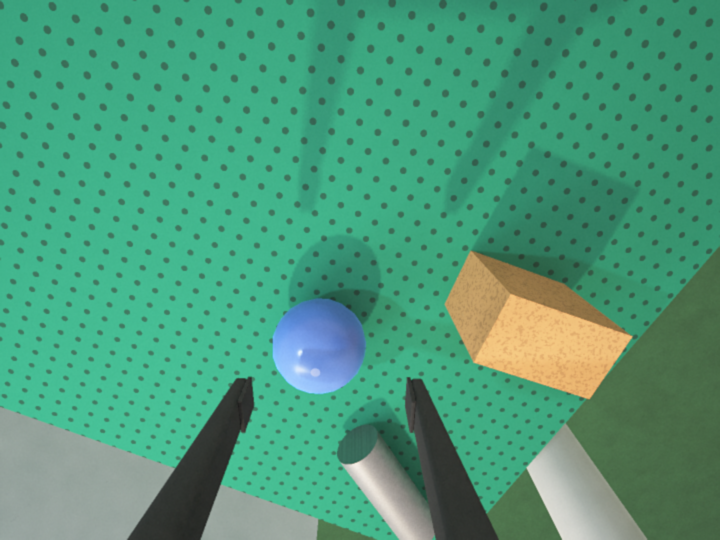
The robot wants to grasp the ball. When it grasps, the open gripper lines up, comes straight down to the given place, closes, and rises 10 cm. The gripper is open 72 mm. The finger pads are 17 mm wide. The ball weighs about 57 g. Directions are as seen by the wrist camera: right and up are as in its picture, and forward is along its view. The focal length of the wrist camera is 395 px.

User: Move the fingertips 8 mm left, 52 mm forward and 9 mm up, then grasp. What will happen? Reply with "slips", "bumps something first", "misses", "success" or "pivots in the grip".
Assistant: success

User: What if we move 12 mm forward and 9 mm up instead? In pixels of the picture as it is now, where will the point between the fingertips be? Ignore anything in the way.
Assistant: (331, 366)

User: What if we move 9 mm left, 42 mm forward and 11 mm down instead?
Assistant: (320, 388)

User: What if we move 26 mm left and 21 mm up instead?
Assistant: (275, 346)

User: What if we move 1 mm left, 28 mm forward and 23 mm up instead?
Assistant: (332, 332)

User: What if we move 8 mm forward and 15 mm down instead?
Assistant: (330, 417)

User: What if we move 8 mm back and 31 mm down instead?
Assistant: (328, 464)

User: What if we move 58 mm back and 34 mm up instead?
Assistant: (316, 341)

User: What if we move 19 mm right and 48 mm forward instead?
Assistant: (367, 366)
